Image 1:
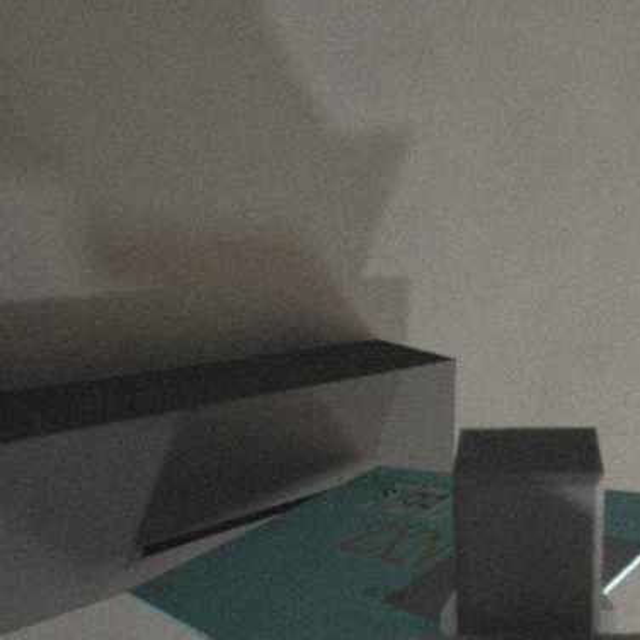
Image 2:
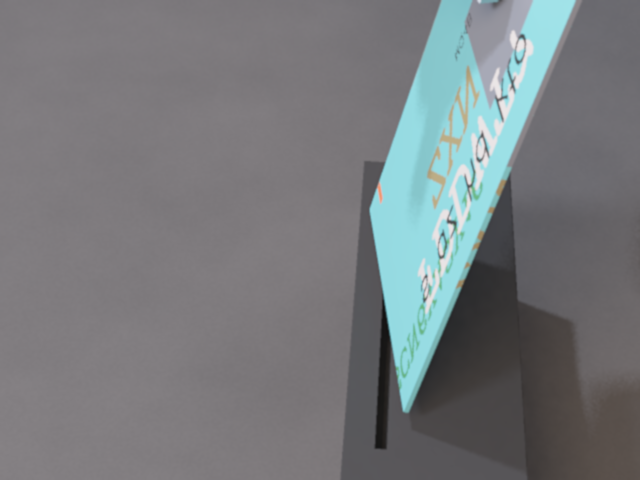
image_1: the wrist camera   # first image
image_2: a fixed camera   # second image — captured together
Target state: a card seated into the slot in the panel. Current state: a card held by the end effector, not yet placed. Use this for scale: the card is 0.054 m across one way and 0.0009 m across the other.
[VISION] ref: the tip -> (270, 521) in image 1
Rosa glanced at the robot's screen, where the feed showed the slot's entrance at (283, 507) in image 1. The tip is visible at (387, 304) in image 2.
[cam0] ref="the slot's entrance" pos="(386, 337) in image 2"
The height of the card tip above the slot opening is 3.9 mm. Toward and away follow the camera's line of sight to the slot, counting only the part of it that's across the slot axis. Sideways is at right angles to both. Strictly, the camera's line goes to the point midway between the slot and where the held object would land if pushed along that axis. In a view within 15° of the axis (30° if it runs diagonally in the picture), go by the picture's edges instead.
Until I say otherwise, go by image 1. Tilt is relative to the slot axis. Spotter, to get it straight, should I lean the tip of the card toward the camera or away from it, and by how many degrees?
Toward the camera, 8°
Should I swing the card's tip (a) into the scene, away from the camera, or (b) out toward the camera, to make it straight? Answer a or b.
b
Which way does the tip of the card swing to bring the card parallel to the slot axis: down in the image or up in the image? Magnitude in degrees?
Up, 9 degrees
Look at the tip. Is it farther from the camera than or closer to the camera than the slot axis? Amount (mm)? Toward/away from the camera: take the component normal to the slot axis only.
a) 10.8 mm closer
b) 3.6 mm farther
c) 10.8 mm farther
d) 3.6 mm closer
d
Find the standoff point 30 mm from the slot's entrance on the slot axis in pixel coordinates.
(363, 557)
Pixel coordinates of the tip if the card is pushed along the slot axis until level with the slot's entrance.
(261, 515)
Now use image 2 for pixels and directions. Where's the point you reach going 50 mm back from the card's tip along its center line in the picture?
(466, 92)
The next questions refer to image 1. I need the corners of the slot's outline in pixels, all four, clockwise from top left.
(143, 546), (390, 469), (390, 478), (143, 558)
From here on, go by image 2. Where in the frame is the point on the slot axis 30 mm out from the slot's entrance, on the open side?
(395, 214)
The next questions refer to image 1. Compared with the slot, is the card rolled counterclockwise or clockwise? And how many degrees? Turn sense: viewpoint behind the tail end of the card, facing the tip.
Counterclockwise, 9 degrees
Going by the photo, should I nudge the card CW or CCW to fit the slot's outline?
Nudge it 9° CW.
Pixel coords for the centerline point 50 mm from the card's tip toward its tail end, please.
(418, 557)
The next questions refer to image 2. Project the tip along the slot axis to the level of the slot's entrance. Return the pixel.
(386, 318)
